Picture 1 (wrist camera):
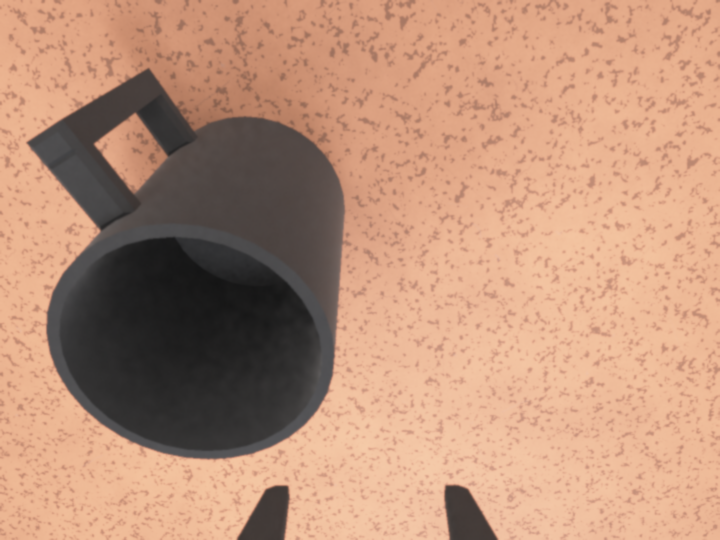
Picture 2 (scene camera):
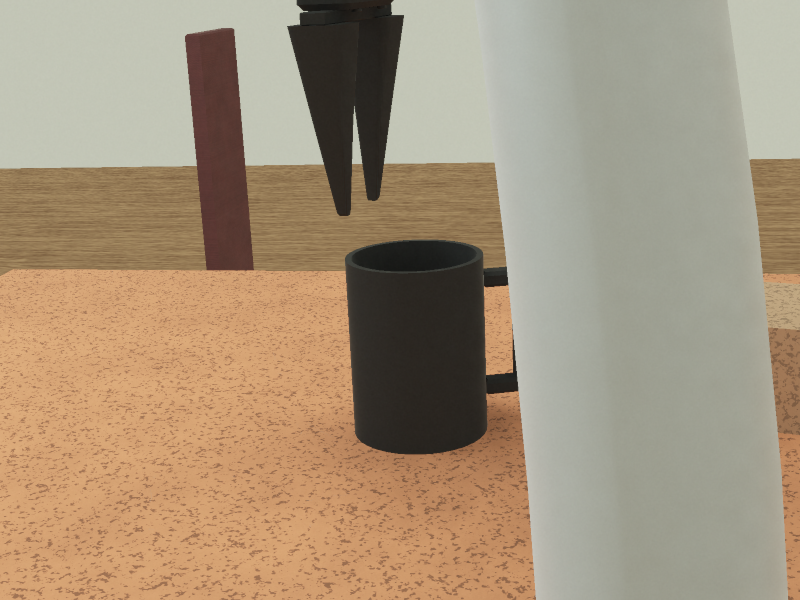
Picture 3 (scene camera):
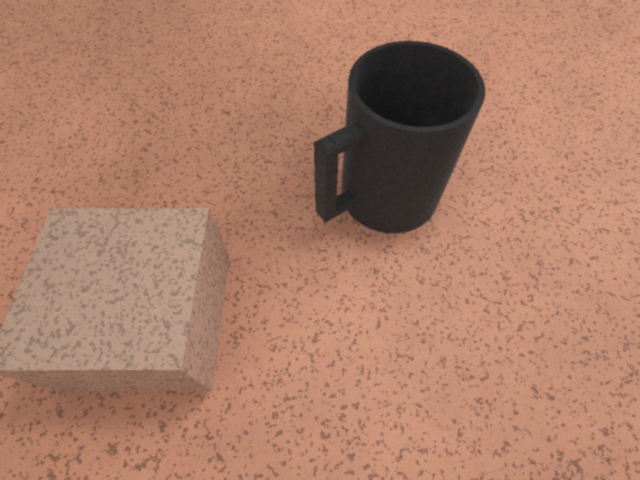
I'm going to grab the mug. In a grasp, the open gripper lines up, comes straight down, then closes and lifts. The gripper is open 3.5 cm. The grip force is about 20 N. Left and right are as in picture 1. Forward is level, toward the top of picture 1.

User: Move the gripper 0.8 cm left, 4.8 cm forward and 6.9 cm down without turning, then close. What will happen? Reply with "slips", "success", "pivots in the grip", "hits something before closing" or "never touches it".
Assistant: hits something before closing
